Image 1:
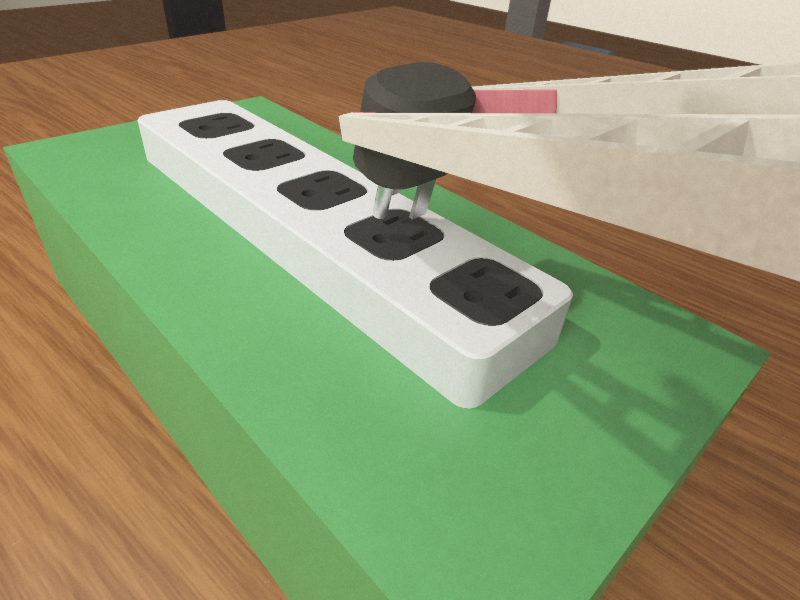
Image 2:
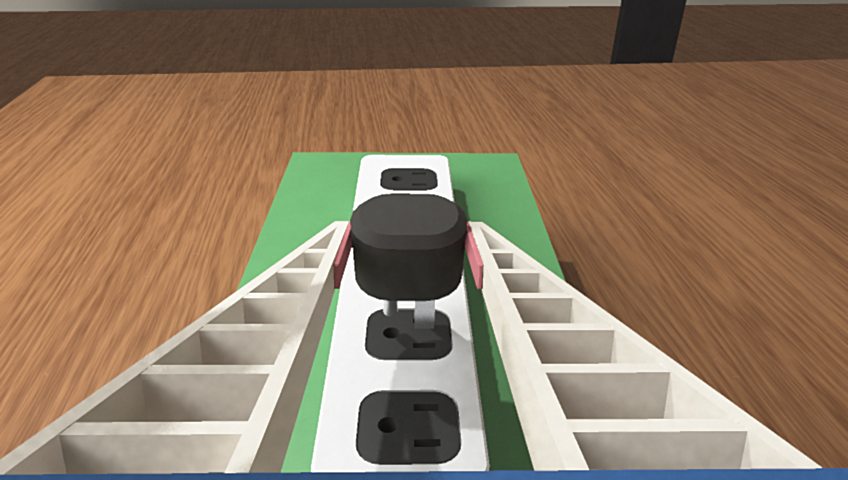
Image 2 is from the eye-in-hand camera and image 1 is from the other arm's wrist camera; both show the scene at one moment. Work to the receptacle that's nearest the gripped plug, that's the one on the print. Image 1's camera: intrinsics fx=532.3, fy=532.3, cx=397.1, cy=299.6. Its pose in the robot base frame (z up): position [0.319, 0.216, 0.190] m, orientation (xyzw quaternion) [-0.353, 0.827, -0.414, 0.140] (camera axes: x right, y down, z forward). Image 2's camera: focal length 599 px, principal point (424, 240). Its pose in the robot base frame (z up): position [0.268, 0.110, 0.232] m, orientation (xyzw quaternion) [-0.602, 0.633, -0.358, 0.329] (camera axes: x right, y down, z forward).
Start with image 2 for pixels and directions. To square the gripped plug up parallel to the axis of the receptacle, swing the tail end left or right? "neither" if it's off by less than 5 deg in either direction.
neither

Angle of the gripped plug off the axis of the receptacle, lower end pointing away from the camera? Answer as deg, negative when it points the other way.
12

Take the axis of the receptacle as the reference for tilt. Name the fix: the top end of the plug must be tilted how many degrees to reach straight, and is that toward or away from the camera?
12 degrees away from the camera

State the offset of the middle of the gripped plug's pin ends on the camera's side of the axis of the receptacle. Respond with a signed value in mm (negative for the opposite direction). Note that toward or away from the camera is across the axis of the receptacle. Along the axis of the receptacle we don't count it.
-1

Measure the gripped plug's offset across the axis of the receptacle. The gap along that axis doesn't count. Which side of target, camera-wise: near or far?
Far.

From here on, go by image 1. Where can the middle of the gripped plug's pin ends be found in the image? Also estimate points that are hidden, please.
(392, 210)

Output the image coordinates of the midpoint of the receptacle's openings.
(394, 232)

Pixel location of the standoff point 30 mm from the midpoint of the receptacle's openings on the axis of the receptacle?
(400, 145)

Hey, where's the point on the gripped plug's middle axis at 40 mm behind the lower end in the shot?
(421, 92)

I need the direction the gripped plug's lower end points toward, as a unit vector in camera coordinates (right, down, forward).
[-0.20, 0.67, 0.71]

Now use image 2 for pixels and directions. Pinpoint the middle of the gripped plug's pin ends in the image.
(408, 312)

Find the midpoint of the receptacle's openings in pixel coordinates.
(408, 332)

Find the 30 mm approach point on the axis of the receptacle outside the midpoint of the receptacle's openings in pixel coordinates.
(408, 259)

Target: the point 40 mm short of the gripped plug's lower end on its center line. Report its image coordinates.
(408, 222)

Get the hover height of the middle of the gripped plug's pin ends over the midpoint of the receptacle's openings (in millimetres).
8 mm

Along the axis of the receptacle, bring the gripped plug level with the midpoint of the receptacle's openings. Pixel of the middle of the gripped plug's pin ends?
(408, 330)

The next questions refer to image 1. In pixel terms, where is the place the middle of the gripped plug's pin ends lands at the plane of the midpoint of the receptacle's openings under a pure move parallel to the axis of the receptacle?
(391, 231)

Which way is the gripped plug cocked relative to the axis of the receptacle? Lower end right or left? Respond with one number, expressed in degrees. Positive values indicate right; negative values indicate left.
-8

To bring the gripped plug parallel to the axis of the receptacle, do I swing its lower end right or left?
Right

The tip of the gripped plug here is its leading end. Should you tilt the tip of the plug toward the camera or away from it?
toward

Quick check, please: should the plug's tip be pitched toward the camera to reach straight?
Yes
